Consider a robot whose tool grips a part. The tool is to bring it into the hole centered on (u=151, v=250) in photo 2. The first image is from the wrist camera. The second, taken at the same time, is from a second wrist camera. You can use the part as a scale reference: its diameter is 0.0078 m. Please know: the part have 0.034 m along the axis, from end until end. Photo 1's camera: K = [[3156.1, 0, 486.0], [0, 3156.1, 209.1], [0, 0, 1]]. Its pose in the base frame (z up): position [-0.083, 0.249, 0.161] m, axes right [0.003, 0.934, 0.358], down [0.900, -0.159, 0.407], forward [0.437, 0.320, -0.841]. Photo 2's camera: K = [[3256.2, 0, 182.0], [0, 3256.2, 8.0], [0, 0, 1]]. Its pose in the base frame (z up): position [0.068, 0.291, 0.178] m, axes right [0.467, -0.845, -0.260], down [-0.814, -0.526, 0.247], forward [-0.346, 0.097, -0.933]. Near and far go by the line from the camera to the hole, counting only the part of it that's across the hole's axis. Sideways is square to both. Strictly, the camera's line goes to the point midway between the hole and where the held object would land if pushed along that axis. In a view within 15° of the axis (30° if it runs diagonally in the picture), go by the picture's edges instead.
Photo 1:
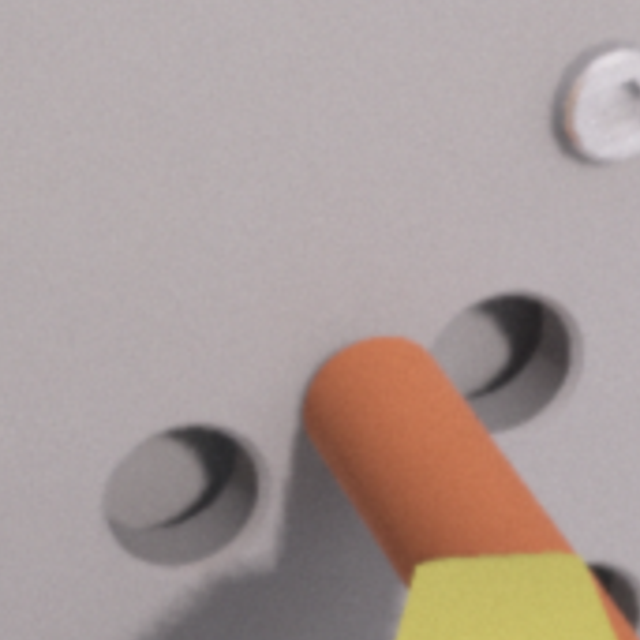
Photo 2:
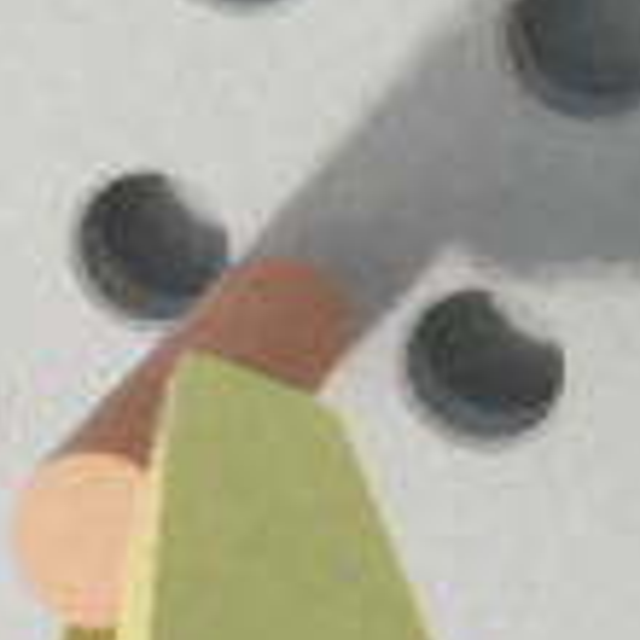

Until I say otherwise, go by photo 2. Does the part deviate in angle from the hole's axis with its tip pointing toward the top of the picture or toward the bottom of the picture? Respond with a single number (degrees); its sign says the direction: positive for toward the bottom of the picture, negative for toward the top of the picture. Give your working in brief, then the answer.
Tip at (272, 329)
30 mm back along its center line: (118, 513)
If it were straight, that would be at (110, 563)
The difference has a component of 50.3 px toward the top of the picture
At about 21.33 px/mm, that's 50.3 / 21.33 = 2.4 mm
Its tail end leans asin(2.4 / 30) = 5° that way, so its tip points toward the bottom of the picture
Answer: +5

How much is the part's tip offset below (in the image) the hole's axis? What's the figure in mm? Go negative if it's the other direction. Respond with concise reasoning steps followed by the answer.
Tip at (272, 329), hole at (151, 250)
Gap along the axis ≈ 0.5 mm
Pushed straight in, it lands at (274, 326)
Its miss has a component of 65.2 px toward the bottom of the picture
Scale that way ≈ 18.06 px/mm
Offset = 65.2 / 18.06 = 3.6 mm
Answer: +3.6

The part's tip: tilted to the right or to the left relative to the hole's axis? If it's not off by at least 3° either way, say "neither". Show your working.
Tip at (272, 329)
30 mm back along its center line: (118, 513)
If it were straight, that would be at (110, 563)
The difference has a component of 7.3 px to the right
At about 22.28 px/mm, that's 7.3 / 22.28 = 0.3 mm
Its tail end leans asin(0.3 / 30) = 1° that way, so its tip points to the left
Answer: neither

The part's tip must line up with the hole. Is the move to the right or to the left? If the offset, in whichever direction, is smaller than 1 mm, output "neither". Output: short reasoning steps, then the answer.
Tip at (272, 329), hole at (151, 250)
Gap along the axis ≈ 0.5 mm
Pushed straight in, it lands at (274, 326)
Its miss has a component of 123.6 px to the right
Scale that way ≈ 18.58 px/mm
Offset = 123.6 / 18.58 = 6.7 mm
Answer: Left
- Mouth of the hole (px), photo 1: (503, 369)
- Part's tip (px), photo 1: (372, 399)
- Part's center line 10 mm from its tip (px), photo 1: (443, 502)
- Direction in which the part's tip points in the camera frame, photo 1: [-0.38, -0.47, 0.80]
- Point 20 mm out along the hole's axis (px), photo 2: (36, 385)
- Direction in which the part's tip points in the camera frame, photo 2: [0.25, -0.17, 0.95]
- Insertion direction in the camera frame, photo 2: [0.26, -0.25, 0.93]
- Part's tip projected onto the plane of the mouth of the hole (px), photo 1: (369, 395)
